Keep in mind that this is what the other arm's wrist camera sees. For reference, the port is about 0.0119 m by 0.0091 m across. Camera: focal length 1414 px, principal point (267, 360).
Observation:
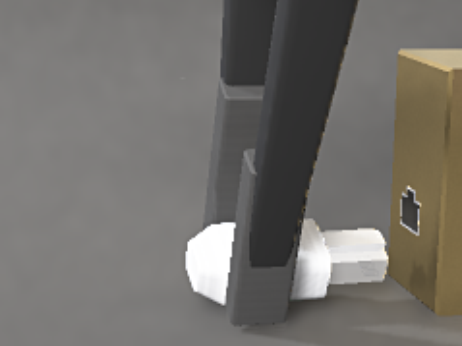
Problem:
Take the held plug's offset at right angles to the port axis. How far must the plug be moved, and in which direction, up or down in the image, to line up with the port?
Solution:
9.4 mm up

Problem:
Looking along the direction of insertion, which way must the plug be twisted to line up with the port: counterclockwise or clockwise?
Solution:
counterclockwise

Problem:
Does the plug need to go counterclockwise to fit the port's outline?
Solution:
Yes

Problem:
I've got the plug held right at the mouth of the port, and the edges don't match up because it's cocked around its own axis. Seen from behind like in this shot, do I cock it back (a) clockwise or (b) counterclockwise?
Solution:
b
